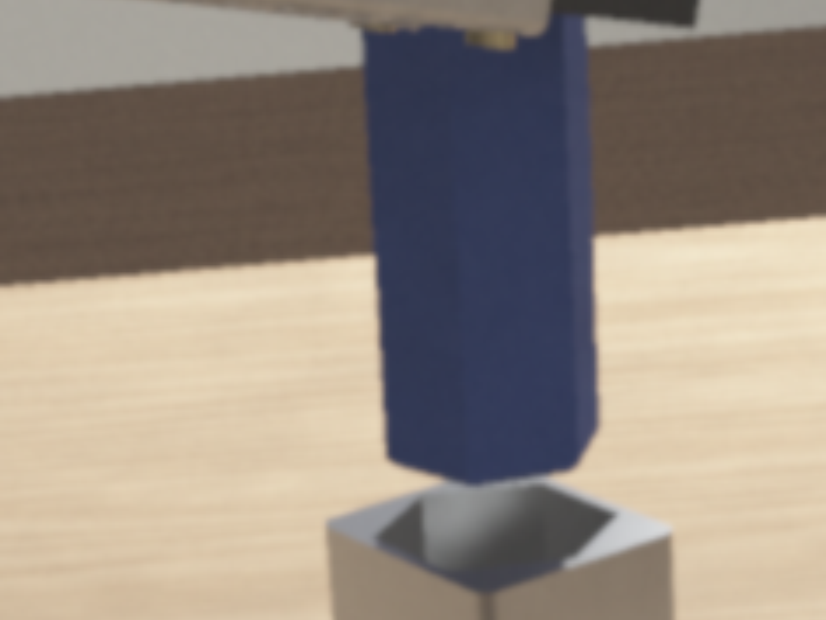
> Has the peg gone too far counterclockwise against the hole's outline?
Yes

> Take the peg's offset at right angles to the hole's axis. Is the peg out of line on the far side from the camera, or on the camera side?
On the far side from the camera, 4 mm.

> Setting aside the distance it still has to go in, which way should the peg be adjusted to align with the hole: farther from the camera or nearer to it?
Nearer

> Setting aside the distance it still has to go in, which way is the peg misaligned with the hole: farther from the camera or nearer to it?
Farther
